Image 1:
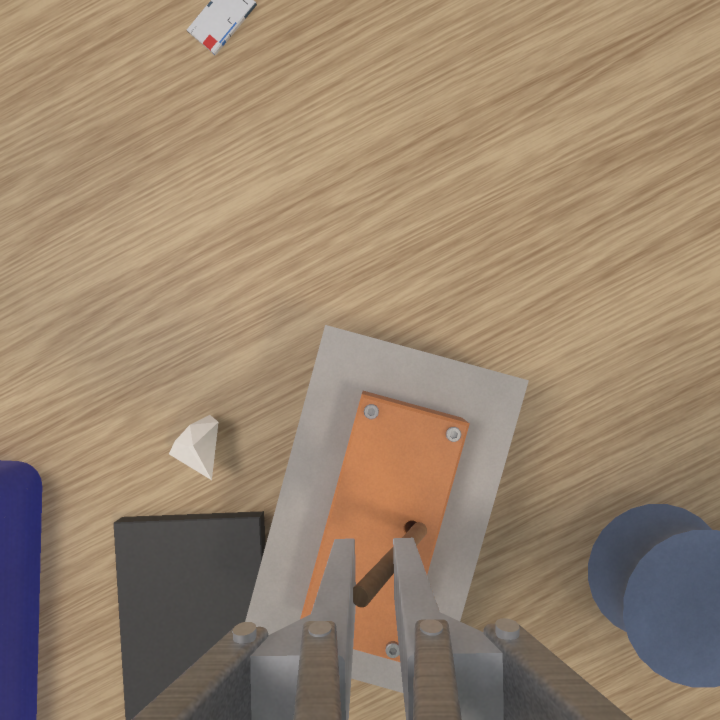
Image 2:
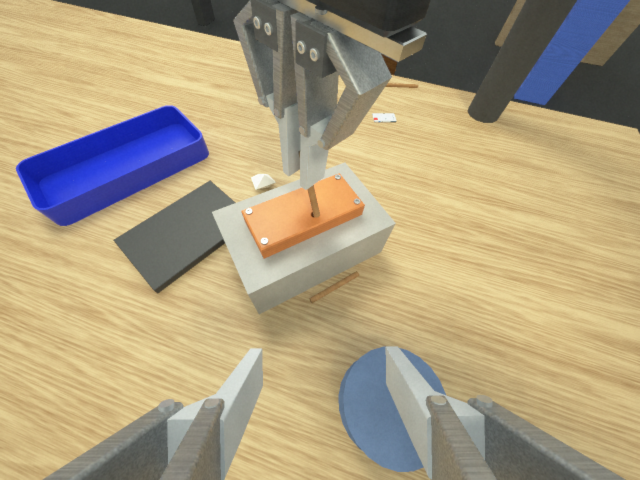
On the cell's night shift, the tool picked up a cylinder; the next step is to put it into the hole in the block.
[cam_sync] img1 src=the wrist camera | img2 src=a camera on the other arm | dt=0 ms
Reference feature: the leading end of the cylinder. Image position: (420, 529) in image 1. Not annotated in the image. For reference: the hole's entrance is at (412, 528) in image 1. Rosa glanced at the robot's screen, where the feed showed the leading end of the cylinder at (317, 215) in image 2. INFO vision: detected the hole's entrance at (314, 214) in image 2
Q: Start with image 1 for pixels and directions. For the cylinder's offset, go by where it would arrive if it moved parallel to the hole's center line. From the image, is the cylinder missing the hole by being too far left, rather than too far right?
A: No
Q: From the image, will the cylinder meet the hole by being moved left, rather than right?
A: Yes
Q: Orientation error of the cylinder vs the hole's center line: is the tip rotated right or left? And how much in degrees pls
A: Right, 21 degrees
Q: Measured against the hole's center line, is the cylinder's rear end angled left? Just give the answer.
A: Yes
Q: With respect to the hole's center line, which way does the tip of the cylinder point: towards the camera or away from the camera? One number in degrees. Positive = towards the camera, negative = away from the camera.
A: -9
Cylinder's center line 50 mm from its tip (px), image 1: (370, 584)
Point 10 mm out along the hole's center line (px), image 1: (414, 539)
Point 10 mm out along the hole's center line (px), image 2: (314, 207)
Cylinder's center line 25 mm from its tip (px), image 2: (311, 190)
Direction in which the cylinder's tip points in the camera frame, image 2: [0.18, 0.75, 0.64]
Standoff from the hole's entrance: 1 mm
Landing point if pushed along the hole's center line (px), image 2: (317, 216)
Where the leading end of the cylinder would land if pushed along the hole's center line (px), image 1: (420, 528)
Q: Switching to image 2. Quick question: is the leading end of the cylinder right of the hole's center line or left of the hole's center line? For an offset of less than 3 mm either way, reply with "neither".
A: neither
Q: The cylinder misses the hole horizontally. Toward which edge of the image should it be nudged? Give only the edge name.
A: left
